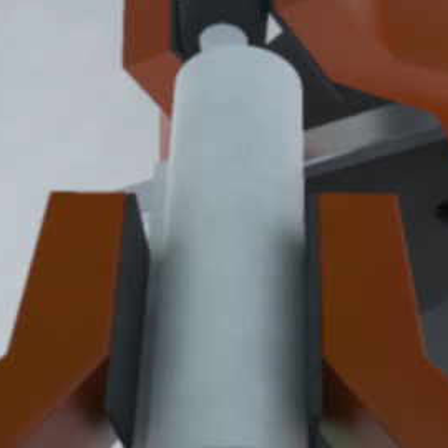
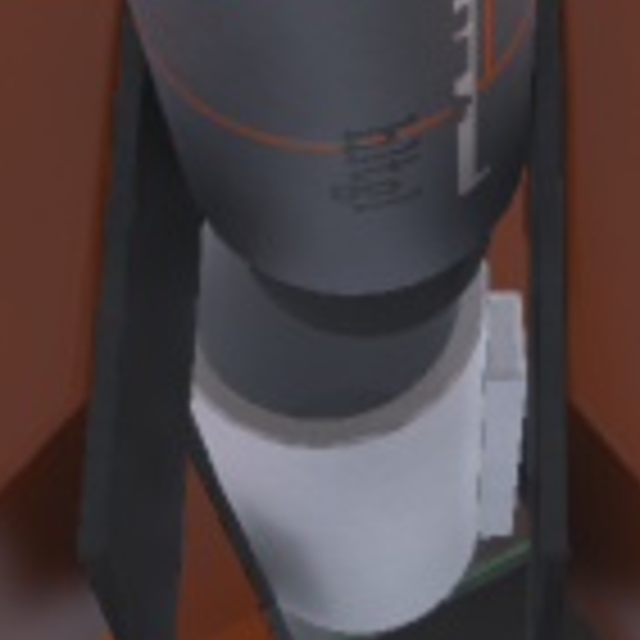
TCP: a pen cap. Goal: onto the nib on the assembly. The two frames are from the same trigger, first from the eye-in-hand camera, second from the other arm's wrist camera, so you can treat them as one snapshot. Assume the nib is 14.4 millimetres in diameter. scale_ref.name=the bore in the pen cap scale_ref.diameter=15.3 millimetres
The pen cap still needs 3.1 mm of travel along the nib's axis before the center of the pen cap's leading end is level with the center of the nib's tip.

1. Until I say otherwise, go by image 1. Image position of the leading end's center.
(238, 89)
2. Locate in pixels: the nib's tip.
(221, 78)
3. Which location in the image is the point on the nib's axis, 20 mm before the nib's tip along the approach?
(216, 191)
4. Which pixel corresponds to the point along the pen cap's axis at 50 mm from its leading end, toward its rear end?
(228, 418)
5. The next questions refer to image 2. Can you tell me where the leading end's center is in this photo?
(323, 285)
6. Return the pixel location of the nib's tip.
(372, 264)
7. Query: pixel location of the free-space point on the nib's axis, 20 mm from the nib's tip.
(386, 373)
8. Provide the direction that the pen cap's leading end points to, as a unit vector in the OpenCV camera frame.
[0.01, -0.37, -0.93]
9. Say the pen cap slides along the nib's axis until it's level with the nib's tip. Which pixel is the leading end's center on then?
(319, 266)
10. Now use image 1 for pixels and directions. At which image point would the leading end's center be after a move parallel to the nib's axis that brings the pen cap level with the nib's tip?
(239, 73)
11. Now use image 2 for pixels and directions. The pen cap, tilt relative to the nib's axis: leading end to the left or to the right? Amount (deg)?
0°
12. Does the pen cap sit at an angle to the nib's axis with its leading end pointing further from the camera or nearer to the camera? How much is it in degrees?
nearer, 1°
